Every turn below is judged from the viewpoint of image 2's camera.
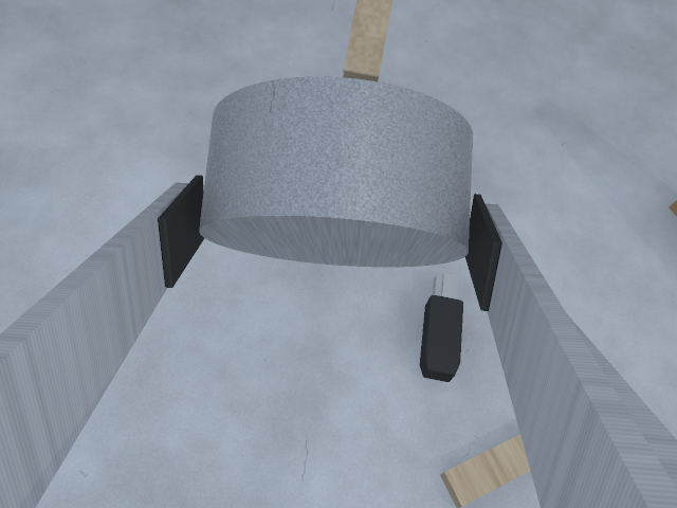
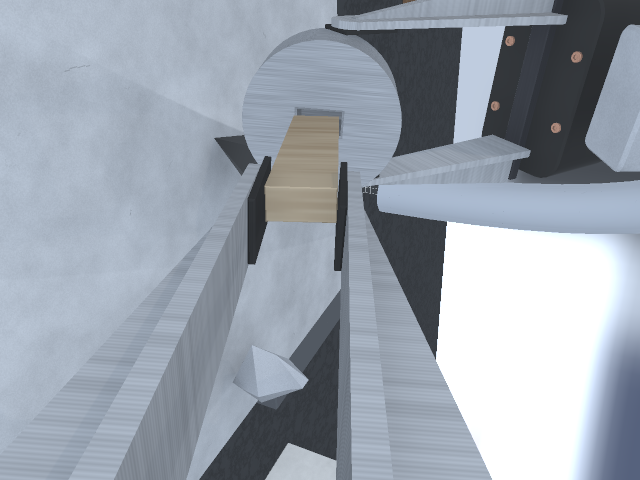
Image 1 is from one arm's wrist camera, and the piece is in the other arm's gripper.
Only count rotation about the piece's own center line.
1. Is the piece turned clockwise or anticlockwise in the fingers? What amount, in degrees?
Anticlockwise, 3°
